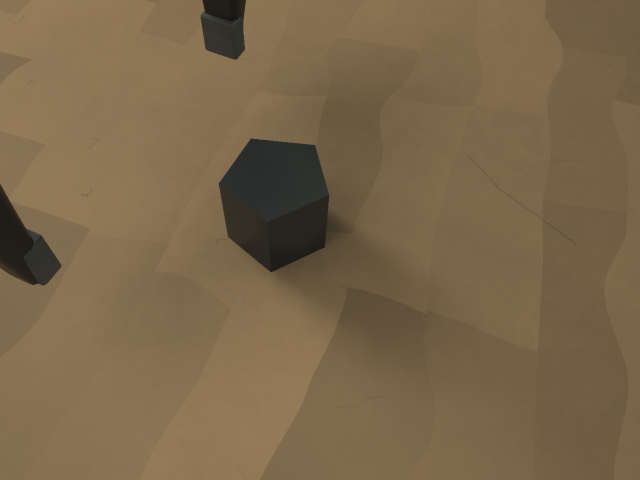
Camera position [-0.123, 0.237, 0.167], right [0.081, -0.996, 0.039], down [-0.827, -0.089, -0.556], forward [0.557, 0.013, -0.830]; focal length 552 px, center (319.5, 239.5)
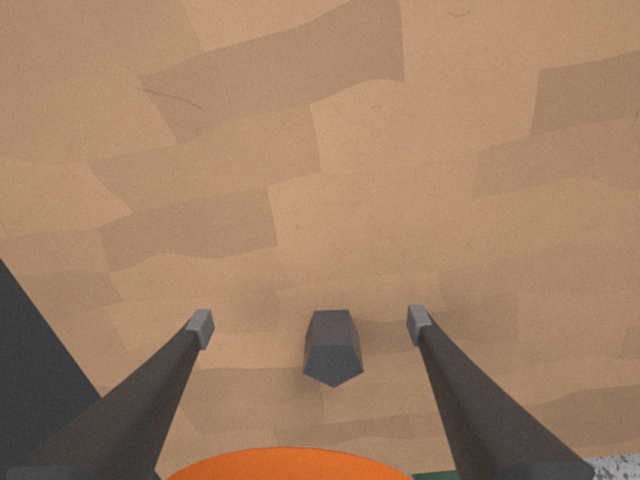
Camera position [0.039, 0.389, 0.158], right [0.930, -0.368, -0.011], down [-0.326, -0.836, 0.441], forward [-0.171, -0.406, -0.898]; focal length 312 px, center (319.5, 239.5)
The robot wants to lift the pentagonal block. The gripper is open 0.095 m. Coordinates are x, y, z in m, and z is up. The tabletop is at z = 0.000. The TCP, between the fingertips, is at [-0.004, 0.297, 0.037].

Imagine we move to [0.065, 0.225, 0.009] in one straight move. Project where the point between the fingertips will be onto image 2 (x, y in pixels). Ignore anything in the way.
[457, 341]

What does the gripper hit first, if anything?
The pentagonal block
